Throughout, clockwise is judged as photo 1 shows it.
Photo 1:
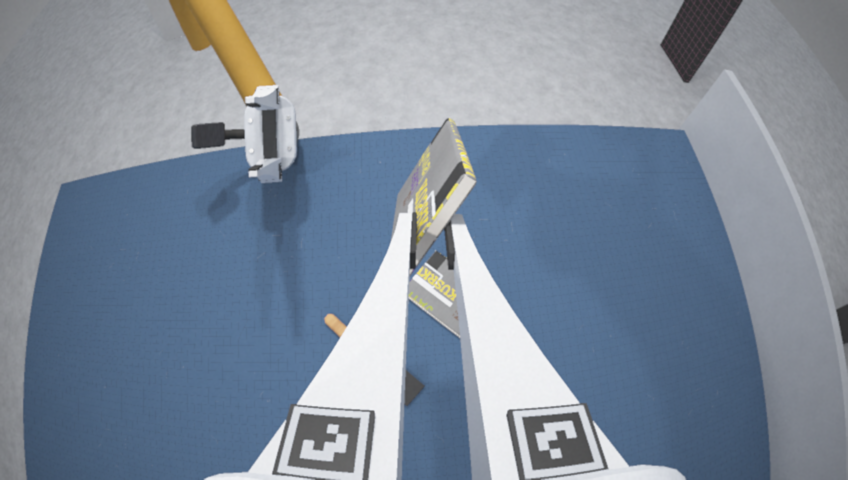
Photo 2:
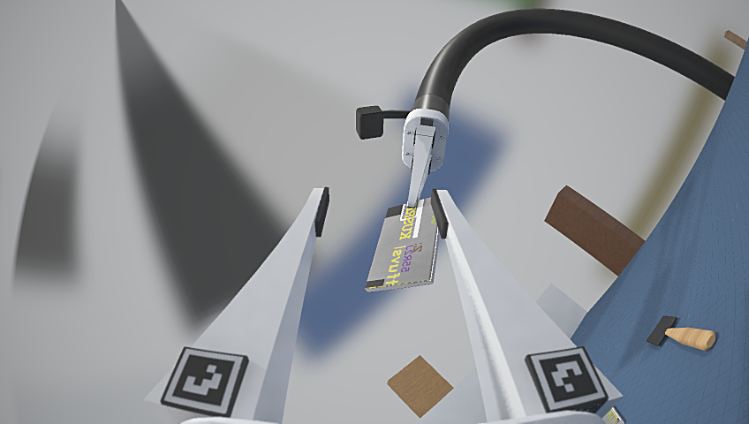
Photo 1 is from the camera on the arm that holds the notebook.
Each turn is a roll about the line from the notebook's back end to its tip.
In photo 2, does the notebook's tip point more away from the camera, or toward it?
Toward
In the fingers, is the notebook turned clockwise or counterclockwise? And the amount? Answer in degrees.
30° clockwise
